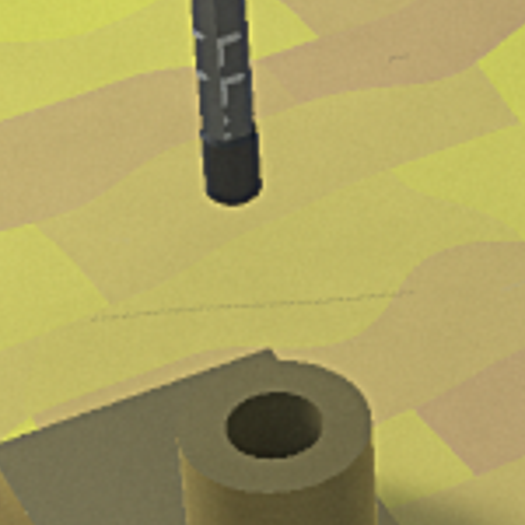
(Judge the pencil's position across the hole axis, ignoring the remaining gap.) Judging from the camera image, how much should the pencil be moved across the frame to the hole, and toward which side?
3 mm toward the right
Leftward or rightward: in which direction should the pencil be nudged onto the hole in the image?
Rightward
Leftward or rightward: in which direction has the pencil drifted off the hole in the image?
Leftward
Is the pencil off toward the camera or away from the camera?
toward the camera
